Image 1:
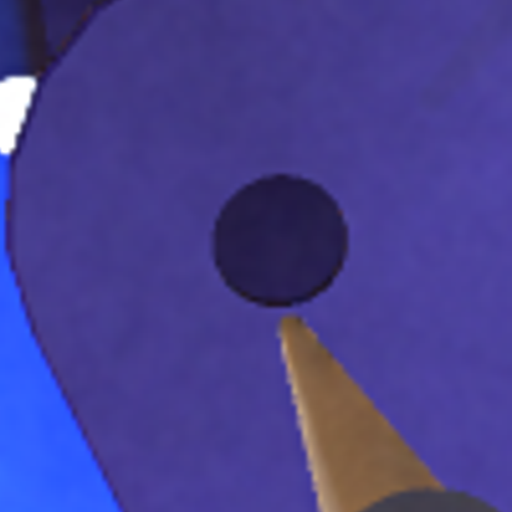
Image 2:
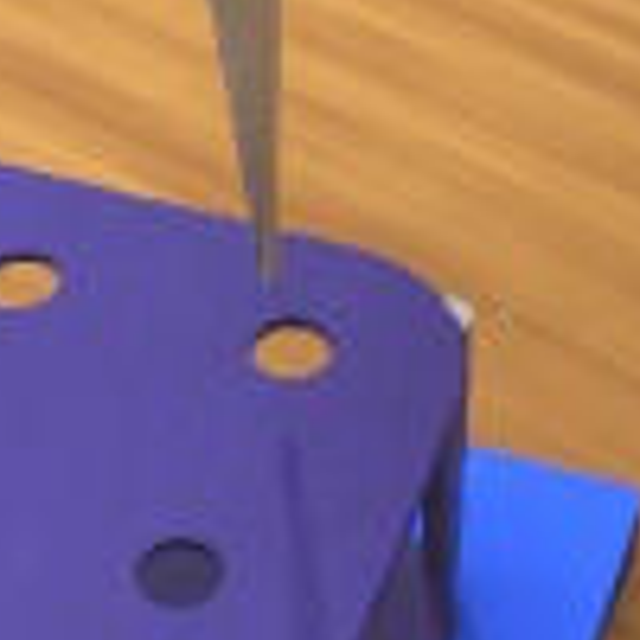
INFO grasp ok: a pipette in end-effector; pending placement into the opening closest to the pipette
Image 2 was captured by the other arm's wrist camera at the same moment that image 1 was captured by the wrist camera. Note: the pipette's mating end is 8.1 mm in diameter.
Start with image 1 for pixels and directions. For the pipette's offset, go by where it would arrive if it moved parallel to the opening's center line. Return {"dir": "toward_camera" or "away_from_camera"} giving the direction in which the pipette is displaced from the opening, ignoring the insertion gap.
{"dir": "away_from_camera"}

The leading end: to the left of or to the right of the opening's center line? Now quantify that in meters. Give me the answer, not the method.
Left, 0.001 m

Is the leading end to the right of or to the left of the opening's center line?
Left

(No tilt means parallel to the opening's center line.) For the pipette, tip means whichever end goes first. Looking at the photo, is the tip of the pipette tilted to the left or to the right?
To the left.

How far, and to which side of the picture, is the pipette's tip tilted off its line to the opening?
2° to the left
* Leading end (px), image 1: (290, 326)
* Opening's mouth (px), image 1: (280, 241)
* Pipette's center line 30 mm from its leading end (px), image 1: (366, 477)
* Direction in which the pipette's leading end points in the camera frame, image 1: [-0.09, -0.33, 0.94]
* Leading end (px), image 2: (269, 276)
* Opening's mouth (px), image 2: (291, 347)
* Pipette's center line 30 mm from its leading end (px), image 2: (251, 66)
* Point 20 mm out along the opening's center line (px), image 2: (286, 215)
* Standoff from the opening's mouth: 0.009 m
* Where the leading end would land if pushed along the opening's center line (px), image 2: (272, 332)
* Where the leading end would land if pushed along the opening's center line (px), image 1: (277, 288)
